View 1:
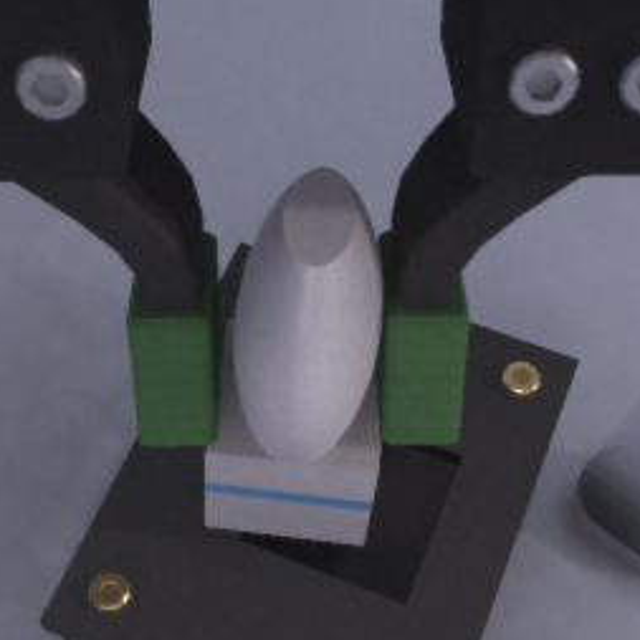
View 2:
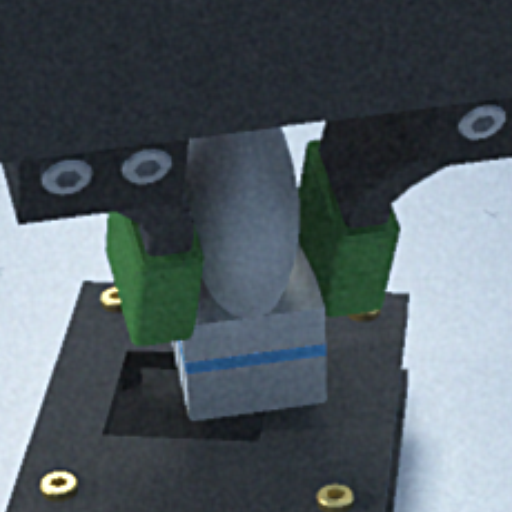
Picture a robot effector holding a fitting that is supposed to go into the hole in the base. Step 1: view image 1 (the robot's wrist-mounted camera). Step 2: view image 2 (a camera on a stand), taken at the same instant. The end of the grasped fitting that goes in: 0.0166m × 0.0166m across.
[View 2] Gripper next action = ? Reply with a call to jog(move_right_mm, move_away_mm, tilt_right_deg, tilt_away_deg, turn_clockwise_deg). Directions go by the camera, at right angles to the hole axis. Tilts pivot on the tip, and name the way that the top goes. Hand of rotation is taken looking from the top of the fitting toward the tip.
jog(-6.9, -0.2, 1, 7, 16)
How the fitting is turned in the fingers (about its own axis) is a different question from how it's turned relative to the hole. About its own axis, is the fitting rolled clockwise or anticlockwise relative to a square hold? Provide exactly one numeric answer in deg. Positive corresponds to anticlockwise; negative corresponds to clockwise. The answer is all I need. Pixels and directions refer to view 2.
-6
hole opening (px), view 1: [353, 497]
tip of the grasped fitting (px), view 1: [292, 472]
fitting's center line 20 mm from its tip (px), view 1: [304, 360]
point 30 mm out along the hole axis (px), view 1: [373, 357]
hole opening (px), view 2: [191, 394]
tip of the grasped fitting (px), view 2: [247, 370]
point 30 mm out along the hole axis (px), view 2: [179, 177]
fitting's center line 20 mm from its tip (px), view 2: [240, 238]
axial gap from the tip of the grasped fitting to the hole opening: 0.31 cm
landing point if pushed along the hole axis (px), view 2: [247, 391]
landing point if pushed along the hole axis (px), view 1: [291, 485]
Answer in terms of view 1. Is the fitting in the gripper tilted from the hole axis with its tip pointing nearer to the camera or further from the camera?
nearer
